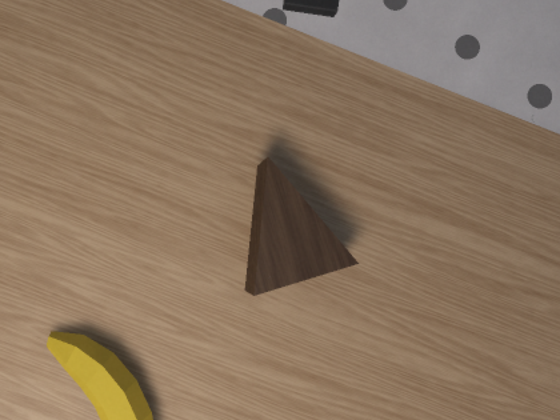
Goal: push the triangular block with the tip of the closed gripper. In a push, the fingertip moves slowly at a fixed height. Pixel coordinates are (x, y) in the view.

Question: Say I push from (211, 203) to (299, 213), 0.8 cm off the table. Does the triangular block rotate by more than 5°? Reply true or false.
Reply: true

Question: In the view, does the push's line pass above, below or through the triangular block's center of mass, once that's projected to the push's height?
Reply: Above it
